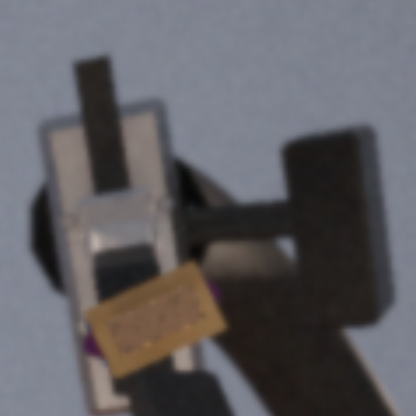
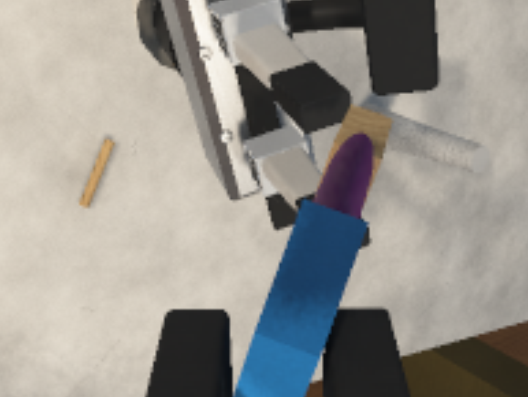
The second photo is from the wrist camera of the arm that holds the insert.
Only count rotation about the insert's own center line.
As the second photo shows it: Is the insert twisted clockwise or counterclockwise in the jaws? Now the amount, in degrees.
Clockwise, 16 deg
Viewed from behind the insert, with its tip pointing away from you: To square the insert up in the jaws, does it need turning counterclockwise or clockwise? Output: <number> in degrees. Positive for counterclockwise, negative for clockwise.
16
